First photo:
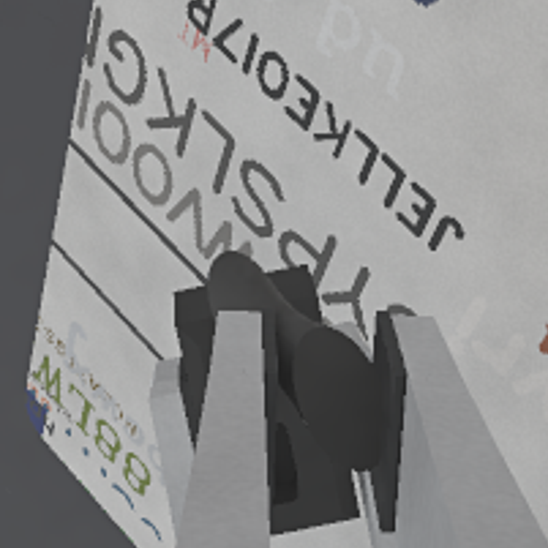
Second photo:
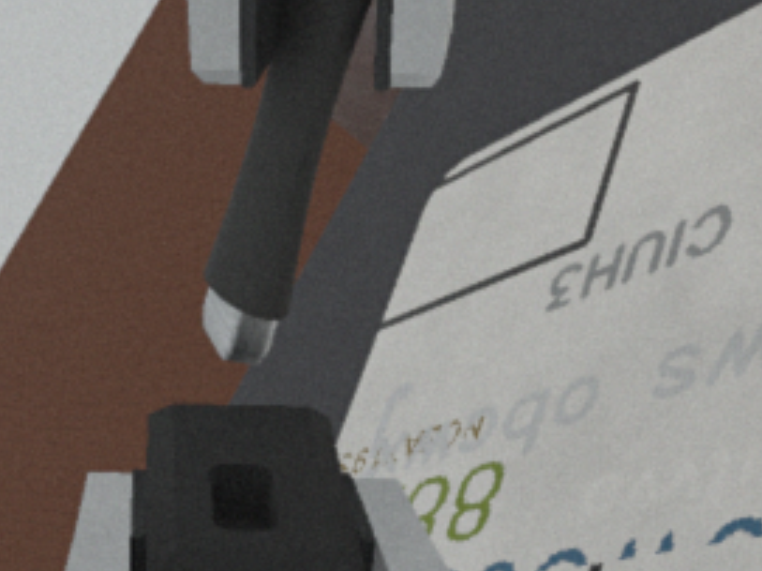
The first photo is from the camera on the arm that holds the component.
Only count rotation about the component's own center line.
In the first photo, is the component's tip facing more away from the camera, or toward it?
Away
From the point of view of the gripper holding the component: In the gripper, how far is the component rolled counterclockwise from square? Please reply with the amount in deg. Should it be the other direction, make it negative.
25
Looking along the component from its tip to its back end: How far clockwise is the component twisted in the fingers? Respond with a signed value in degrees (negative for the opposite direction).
25
